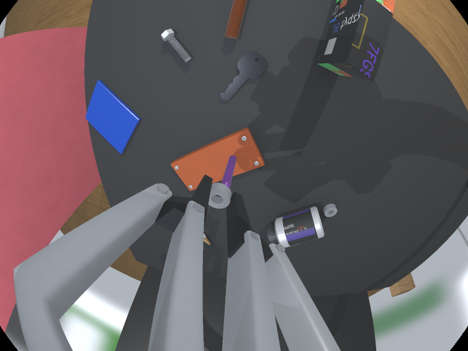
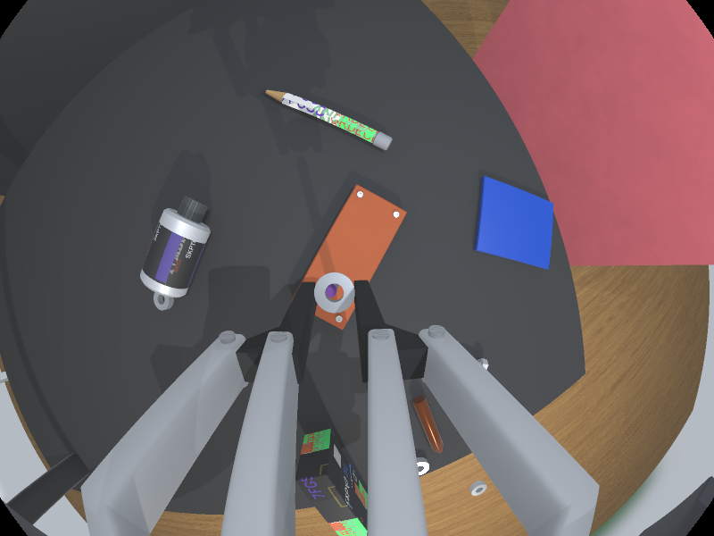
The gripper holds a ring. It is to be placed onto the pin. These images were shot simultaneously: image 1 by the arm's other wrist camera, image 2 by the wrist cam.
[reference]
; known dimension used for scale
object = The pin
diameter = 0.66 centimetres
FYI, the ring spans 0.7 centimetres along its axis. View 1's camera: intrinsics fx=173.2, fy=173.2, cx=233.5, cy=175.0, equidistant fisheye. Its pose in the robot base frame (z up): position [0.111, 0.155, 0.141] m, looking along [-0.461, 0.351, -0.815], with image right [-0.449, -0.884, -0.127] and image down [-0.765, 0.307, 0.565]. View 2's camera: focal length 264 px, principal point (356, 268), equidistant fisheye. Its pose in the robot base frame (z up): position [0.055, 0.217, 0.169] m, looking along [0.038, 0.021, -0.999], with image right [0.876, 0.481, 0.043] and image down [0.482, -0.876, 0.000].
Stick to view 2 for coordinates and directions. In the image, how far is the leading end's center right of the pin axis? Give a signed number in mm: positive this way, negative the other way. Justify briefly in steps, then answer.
Leading end at (335, 291), pin at (329, 290)
Gap along the axis ≈ 7.3 mm
Pushed straight on, it lands at (335, 289)
Its miss has a component of 6.3 px right
Scale that way ≈ 2.22 px/mm
Offset = 6.3 / 2.22 = 2.8 mm
Answer: 2.8

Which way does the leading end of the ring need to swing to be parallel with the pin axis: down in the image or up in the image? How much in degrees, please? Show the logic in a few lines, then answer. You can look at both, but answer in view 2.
Leading end at (335, 291)
10 mm back along its center line: (334, 293)
If it were straight, that would be at (334, 293)
The difference has a component of 0.0 px down in the image
At about 2.59 px/mm, that's 0.0 / 2.59 = 0.0 mm
Its rear end leans asin(0.0 / 10) = 0° that way
Answer: 0 degrees
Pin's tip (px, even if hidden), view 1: (225, 187)
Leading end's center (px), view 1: (219, 192)
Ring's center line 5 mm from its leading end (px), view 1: (217, 197)
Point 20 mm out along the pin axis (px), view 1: (219, 208)
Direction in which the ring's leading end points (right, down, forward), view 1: [0.13, -0.57, 0.82]
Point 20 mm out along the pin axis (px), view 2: (326, 295)
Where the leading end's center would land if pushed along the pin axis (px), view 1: (221, 185)

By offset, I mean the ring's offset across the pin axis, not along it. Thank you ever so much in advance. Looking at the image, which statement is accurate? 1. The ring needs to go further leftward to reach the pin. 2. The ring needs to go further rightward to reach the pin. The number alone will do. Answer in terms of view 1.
2
